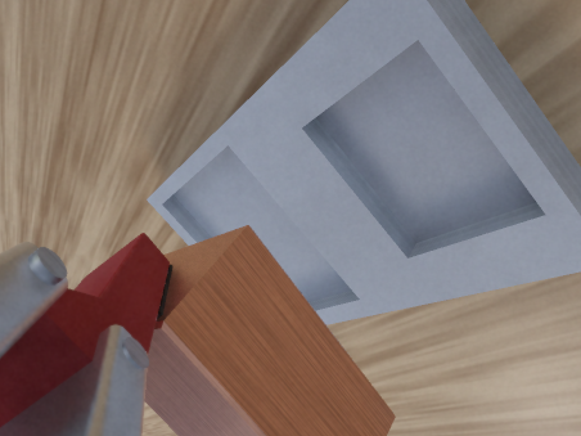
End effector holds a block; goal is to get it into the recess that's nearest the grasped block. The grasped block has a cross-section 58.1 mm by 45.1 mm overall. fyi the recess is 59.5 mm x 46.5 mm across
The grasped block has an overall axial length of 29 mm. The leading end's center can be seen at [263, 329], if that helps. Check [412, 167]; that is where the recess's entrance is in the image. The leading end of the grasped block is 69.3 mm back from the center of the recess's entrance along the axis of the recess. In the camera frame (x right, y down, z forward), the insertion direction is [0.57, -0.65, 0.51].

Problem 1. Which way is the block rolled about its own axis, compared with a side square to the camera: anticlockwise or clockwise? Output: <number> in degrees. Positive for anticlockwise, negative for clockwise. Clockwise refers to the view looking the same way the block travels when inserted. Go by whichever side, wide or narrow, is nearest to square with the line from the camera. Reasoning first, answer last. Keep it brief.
Across its leading end, its midline runs from [195, 245] to [324, 402]
Square to the camera, that would run from [176, 264] to [356, 398]
So it's rolled about 29° clockwise
Answer: -29
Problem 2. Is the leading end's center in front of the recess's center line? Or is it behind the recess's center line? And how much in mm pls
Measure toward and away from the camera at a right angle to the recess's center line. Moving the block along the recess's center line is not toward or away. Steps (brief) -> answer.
Leading end at [263, 329], recess at [412, 167]
Gap along the axis ≈ 69.3 mm
Pushed straight in, it lands at [373, 179]
Its miss has a component of 30.1 px away from the viewer
Scale that way ≈ 2.62 px/mm
Offset = 30.1 / 2.62 = 11.5 mm
Answer: 11.5 mm behind
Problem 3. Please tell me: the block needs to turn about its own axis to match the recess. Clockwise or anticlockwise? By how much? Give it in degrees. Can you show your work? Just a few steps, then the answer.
Across its leading end, its midline runs from [195, 245] to [324, 402]
Matched to the recess, that would run from [188, 248] to [332, 403]
So it's rolled about 7° clockwise
Answer: 7° anticlockwise
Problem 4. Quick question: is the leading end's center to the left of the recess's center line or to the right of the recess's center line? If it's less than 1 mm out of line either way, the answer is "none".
Left
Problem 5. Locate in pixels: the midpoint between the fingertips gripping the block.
[219, 375]
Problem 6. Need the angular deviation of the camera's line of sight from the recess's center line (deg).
37
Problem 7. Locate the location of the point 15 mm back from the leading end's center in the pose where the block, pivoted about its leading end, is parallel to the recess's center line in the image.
[231, 373]
